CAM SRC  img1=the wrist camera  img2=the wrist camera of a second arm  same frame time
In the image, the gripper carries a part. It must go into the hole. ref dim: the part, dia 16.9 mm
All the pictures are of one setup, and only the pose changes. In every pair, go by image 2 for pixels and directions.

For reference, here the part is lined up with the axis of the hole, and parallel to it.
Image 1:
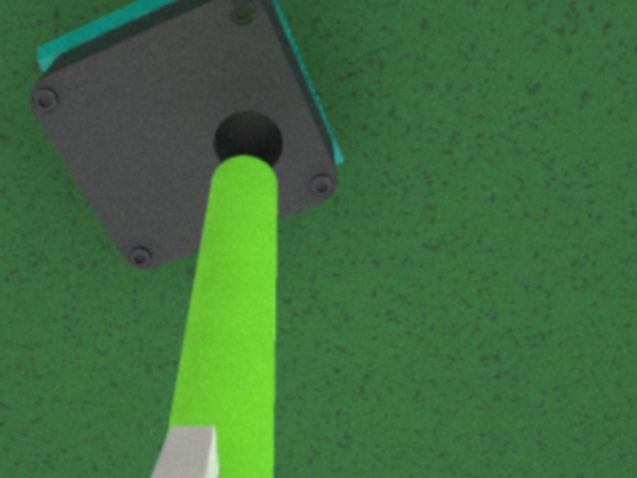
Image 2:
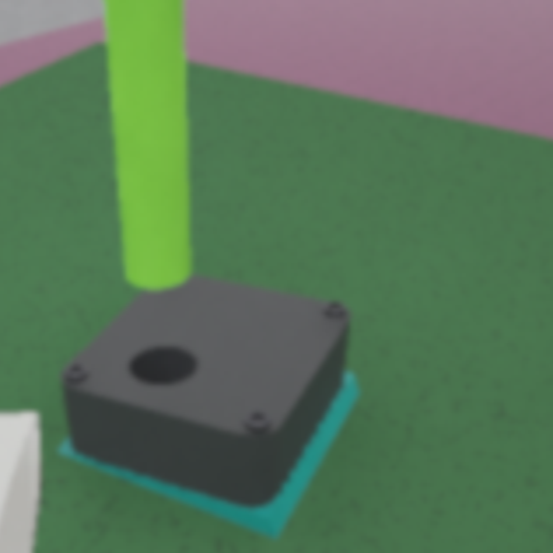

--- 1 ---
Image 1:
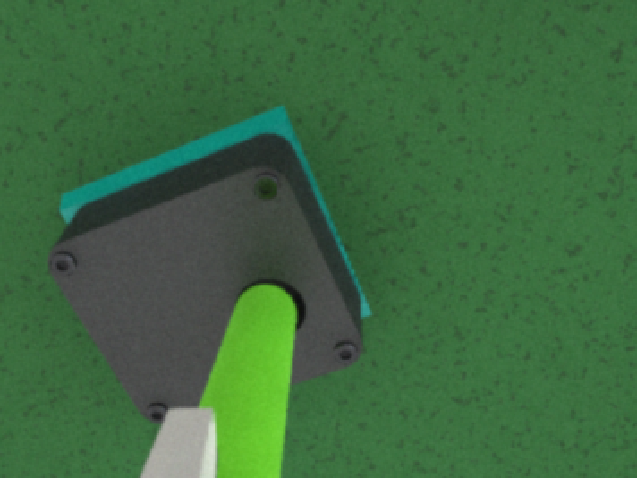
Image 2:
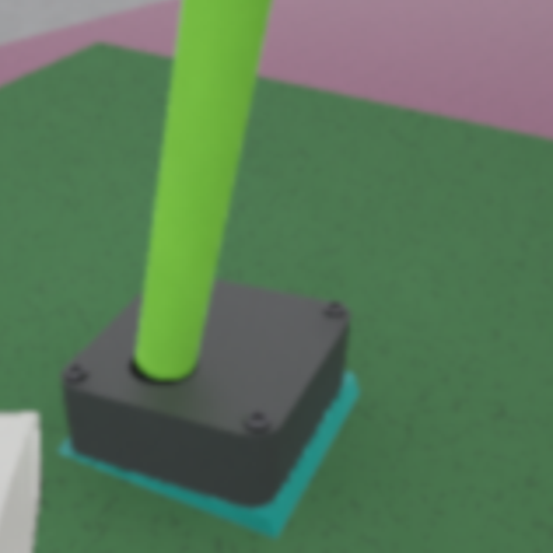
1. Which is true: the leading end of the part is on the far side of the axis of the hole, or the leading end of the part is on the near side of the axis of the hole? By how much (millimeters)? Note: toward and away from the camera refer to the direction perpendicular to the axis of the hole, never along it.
0.7 mm to the far side

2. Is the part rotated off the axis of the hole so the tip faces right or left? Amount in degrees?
9° left
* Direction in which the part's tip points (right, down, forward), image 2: [-0.08, 0.62, 0.78]

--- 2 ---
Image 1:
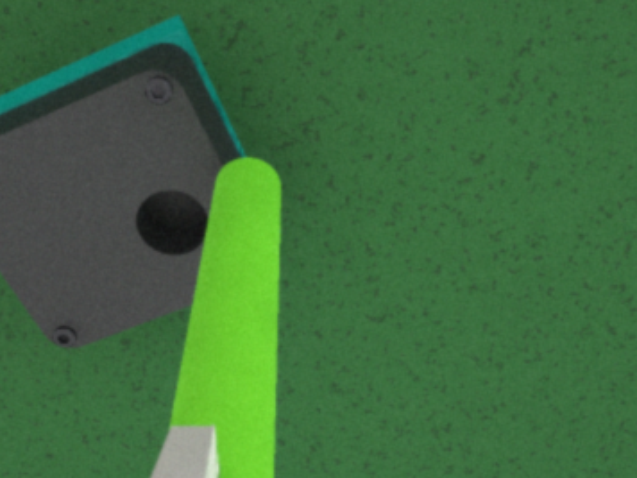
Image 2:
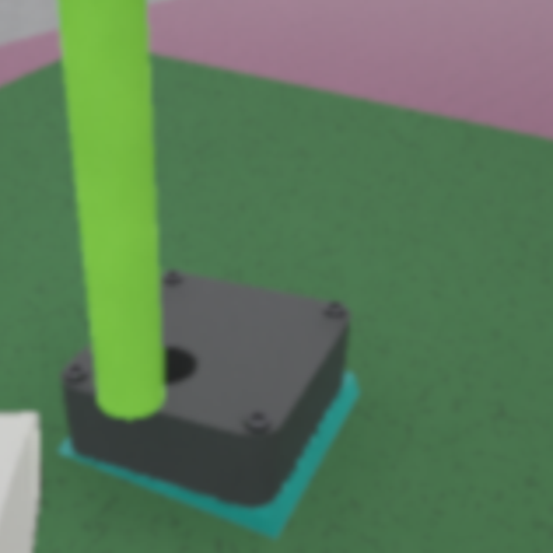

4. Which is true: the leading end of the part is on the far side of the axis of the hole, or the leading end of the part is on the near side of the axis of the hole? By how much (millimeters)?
23.2 mm to the near side

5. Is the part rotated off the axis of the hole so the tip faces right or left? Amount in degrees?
1° left
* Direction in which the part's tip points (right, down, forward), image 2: [0.06, 0.78, 0.63]

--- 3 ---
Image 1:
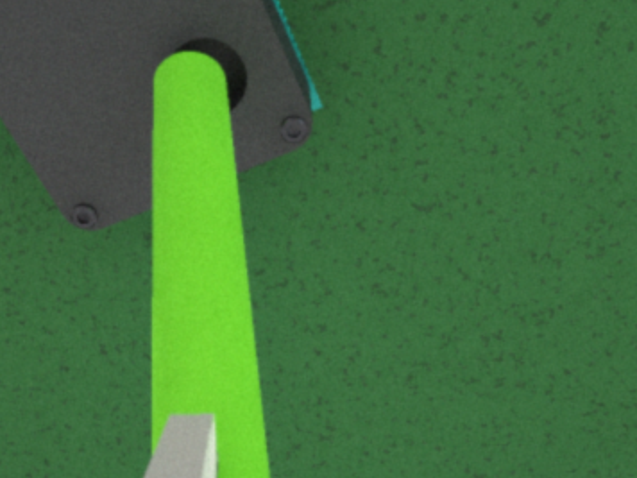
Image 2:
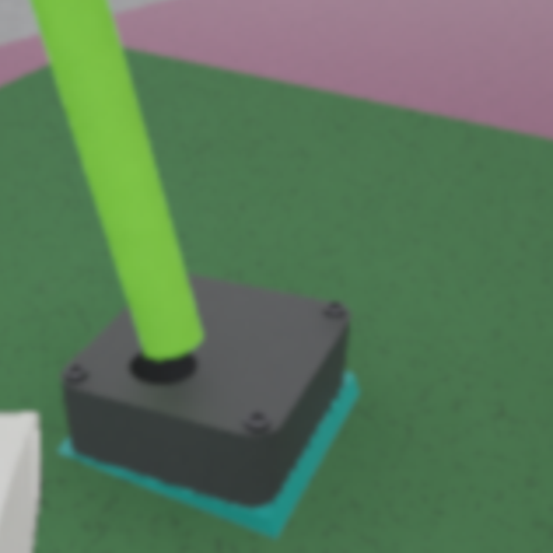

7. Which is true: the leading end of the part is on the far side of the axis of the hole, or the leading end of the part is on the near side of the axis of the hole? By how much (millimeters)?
1.5 mm to the far side

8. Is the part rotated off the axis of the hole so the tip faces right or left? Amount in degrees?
13° right
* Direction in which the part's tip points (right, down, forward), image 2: [0.29, 0.81, 0.51]
